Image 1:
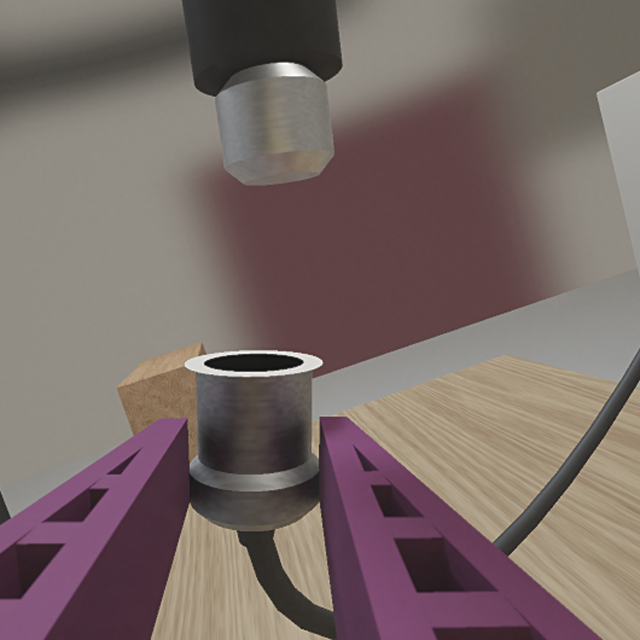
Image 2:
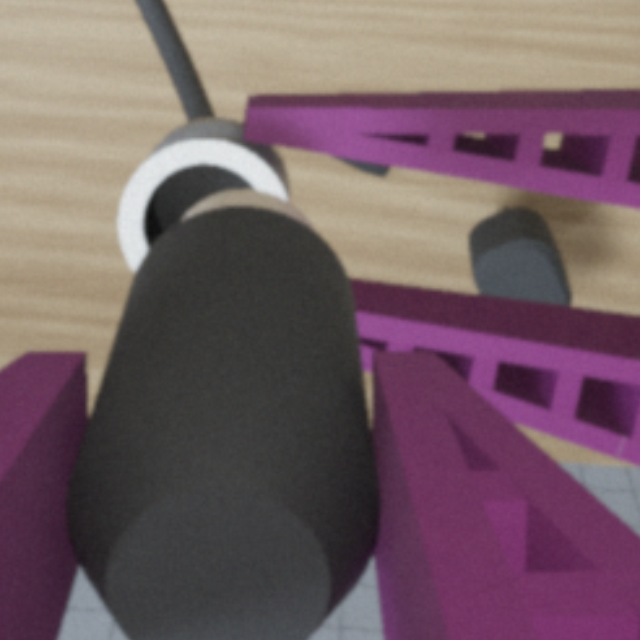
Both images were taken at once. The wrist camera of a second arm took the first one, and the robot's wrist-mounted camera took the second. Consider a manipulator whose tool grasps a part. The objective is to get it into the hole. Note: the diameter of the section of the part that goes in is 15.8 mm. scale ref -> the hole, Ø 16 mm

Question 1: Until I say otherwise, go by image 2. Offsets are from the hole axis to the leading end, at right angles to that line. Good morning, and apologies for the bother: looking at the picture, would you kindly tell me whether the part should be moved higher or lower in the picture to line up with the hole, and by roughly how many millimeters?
Lower, by 3.5 mm
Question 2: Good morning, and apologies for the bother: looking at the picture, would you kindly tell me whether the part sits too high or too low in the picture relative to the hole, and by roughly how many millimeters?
Too high, by 3.5 mm
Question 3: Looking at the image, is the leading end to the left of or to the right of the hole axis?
right
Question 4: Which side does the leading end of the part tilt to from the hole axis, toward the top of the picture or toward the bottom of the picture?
up
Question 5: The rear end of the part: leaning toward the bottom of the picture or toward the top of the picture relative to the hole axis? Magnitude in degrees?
down, 7°
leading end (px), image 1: (281, 179)
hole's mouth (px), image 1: (254, 362)
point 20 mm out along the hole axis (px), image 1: (252, 235)
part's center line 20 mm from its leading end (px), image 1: (262, 31)
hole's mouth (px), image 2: (205, 224)
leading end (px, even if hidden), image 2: (246, 254)
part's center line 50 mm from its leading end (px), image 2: (220, 558)
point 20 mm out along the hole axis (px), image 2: (191, 266)
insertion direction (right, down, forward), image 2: [-0.01, -0.16, 0.99]
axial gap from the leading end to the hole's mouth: 27.8 mm
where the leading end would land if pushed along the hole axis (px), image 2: (254, 198)
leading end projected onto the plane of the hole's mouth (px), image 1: (282, 369)
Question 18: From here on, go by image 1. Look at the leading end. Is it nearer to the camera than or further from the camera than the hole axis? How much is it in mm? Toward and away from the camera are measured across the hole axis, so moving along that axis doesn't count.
nearer, 5.7 mm
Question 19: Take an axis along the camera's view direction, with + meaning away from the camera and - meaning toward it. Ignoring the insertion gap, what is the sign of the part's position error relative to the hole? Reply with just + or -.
-
